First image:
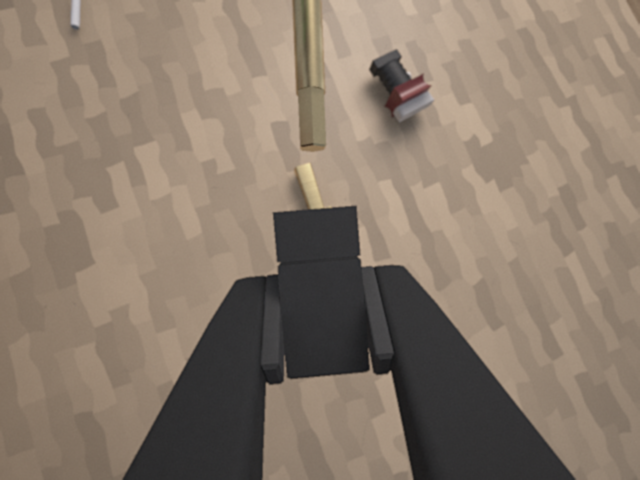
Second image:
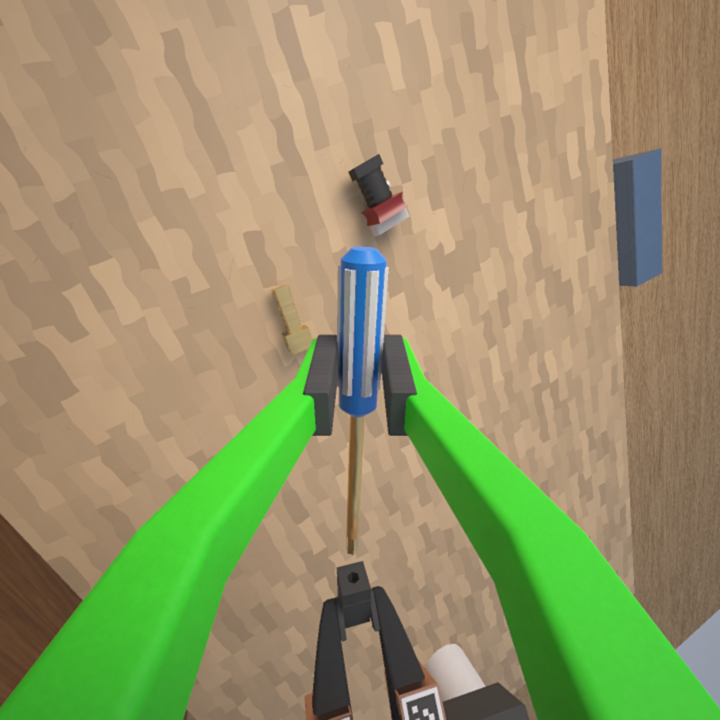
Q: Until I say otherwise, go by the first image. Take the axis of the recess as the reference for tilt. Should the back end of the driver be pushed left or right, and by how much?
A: Left, 2°

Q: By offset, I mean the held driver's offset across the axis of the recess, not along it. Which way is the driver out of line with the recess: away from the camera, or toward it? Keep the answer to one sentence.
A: It is out of line away from the camera.
